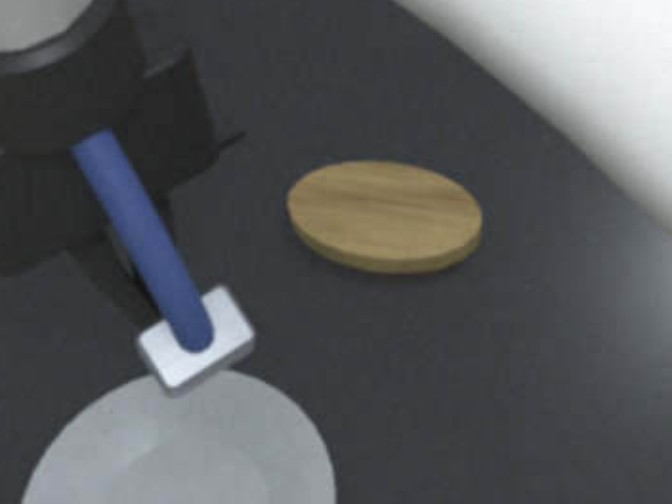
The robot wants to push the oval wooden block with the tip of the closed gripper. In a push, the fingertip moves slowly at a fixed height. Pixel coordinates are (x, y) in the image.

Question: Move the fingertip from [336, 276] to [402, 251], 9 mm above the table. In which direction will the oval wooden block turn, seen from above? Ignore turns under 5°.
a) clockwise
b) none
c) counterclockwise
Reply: c
